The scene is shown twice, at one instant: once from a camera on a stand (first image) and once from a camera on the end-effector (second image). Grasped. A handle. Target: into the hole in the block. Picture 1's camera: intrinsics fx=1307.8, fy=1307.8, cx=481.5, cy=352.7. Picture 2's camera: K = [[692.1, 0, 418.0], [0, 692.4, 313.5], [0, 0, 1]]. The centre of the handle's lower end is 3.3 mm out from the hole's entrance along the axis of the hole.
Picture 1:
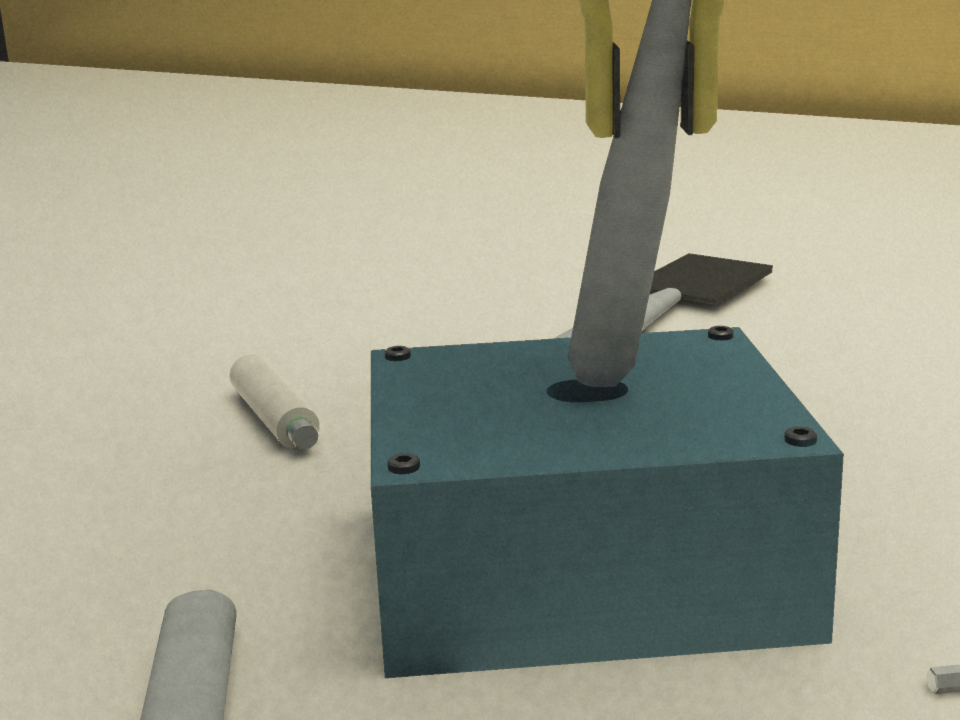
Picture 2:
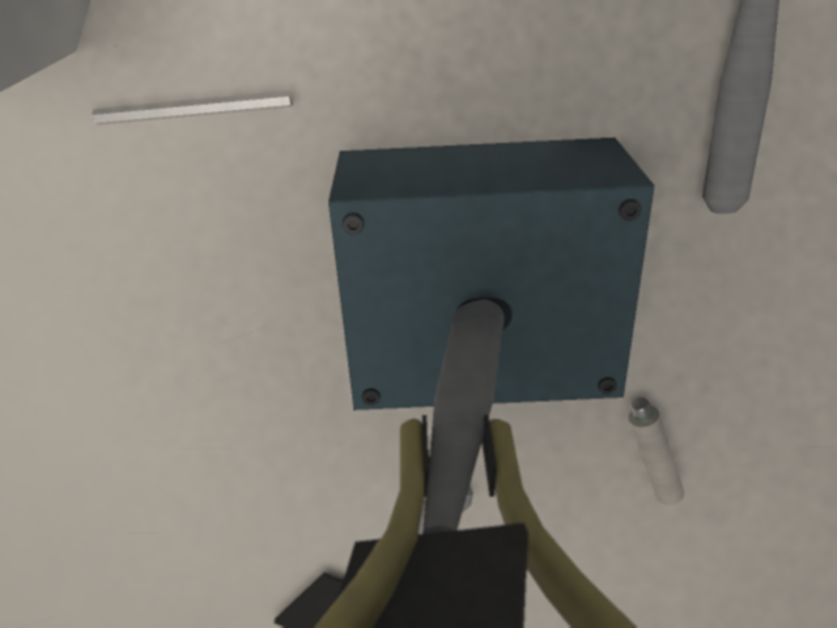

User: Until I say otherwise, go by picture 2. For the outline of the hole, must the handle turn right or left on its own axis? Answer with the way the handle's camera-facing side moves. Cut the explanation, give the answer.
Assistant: Right
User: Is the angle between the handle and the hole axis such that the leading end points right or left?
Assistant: Right
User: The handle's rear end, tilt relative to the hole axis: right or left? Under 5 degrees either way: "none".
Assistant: Left
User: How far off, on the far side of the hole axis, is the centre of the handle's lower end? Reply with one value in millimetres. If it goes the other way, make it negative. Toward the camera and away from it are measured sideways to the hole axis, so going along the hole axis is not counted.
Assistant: -4
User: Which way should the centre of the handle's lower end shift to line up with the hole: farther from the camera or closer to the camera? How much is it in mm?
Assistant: 4 mm farther
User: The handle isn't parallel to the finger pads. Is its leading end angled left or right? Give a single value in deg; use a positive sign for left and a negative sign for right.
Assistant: -11
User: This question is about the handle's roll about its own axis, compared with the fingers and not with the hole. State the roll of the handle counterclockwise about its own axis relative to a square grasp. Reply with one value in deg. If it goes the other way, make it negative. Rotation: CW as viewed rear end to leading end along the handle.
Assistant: 21
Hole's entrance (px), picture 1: [587, 390]
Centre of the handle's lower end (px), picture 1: [597, 381]
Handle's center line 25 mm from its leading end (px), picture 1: [623, 249]
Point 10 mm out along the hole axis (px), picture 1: [586, 339]
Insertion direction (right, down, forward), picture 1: [0.04, 0.94, 0.34]
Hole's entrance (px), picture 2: [483, 316]
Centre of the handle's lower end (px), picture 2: [480, 309]
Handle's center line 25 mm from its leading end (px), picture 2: [469, 367]
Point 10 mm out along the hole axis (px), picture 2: [487, 338]
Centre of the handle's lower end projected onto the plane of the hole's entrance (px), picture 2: [478, 302]
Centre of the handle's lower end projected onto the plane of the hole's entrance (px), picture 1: [597, 398]
